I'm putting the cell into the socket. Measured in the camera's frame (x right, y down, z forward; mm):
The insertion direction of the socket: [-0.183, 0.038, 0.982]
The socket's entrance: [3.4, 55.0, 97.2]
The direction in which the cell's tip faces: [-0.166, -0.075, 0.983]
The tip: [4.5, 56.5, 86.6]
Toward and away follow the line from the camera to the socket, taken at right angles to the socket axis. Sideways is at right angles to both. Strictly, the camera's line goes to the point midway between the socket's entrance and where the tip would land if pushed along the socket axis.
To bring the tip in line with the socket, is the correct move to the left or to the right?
right

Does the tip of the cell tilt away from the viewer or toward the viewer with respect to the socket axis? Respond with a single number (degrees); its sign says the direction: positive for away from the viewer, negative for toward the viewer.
-6

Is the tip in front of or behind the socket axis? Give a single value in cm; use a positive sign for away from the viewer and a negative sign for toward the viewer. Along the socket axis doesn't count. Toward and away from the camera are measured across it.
0.15

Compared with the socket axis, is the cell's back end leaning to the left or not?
yes
